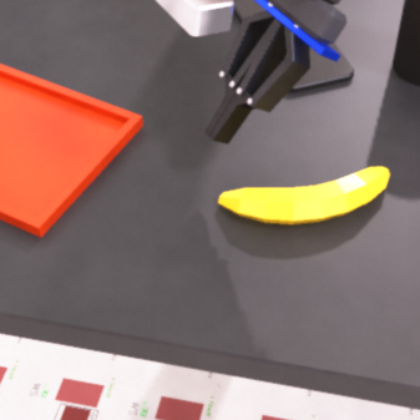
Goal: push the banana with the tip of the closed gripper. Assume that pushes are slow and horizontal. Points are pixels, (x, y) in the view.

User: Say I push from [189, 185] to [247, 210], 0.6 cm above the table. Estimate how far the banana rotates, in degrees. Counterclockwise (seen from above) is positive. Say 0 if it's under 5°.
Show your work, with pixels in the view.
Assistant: In the view, it goes mostly right.
The center of mass is at [313, 198]. Projected to the push's height, it's at [313, 203].
The push's line passes below the center of mass.
Pushing right, below the center of mass, turns it counterclockwise.
Answer: 15
